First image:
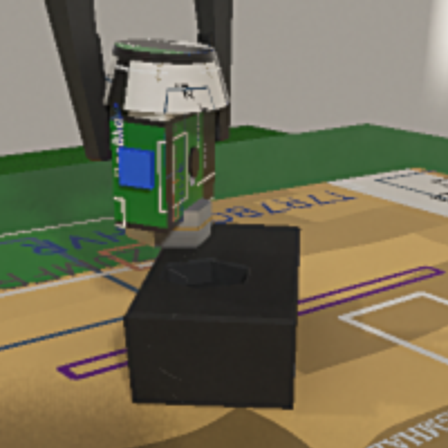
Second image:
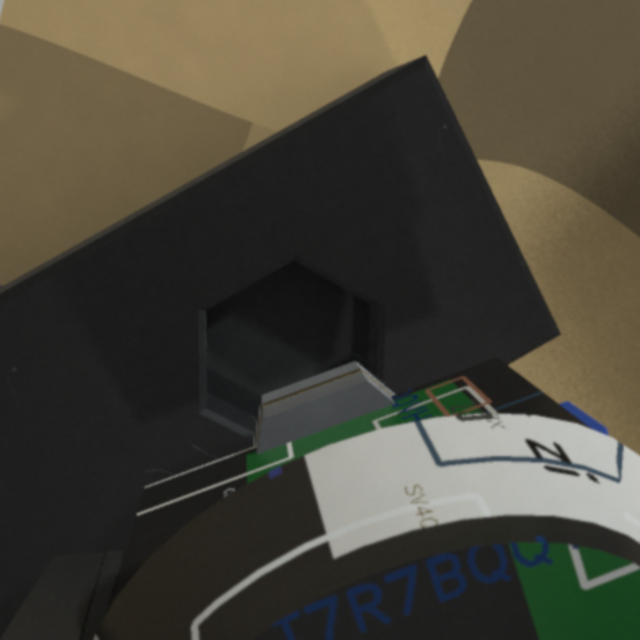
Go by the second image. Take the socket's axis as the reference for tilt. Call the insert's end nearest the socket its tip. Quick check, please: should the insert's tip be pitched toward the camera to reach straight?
Yes
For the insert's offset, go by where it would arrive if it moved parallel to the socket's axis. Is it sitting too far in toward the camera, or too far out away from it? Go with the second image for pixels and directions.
Too far out away from it
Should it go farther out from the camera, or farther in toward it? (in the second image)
Farther in toward the camera, 11.8 mm.
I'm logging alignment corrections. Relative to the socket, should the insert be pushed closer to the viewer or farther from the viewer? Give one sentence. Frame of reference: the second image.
It should be pushed closer to the viewer.
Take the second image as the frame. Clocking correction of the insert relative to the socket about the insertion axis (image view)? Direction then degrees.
CCW 10 deg
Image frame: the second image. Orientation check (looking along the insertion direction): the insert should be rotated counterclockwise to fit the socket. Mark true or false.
True
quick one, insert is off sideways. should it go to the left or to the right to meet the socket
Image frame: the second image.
to the left
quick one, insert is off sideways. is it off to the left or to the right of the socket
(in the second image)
to the right
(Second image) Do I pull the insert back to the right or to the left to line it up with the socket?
left
